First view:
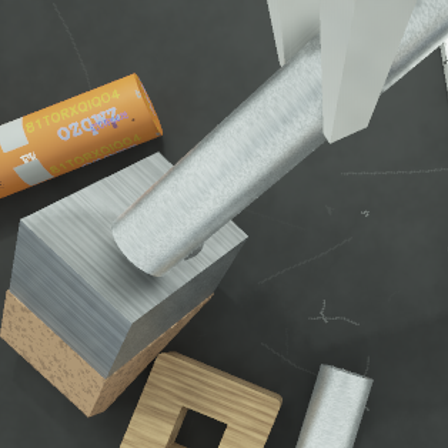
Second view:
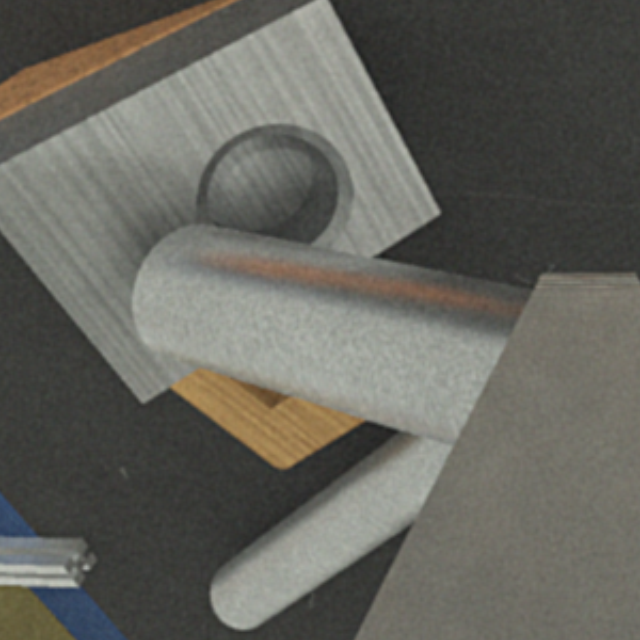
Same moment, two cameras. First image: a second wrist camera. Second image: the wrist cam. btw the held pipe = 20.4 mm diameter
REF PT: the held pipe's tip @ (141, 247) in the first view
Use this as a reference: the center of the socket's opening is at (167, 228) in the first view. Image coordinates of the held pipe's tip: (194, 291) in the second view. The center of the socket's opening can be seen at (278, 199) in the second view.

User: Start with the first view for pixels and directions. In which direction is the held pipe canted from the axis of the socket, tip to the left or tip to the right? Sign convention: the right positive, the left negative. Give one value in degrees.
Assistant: -22

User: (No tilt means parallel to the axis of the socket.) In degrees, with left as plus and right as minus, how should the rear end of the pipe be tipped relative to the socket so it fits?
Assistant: +22°
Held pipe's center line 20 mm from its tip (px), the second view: (291, 316)
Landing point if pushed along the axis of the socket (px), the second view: (186, 276)

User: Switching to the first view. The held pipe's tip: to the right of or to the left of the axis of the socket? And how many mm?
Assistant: 5 mm left

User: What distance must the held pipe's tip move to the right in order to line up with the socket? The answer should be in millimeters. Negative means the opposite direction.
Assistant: 5

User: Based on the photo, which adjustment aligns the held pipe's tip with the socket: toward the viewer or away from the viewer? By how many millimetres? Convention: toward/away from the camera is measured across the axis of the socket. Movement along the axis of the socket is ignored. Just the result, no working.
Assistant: 18 mm away

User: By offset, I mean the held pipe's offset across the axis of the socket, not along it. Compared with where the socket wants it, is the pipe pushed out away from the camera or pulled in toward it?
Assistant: Pulled in
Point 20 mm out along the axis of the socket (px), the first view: (186, 186)

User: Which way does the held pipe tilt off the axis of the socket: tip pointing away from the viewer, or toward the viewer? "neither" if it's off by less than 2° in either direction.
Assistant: Toward
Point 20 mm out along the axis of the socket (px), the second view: (313, 233)
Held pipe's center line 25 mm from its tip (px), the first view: (202, 193)
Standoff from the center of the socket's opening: 7 mm
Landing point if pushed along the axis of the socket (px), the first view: (135, 261)

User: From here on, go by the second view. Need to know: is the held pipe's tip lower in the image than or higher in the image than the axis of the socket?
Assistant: Lower

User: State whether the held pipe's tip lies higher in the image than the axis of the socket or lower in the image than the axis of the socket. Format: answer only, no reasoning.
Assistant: Lower
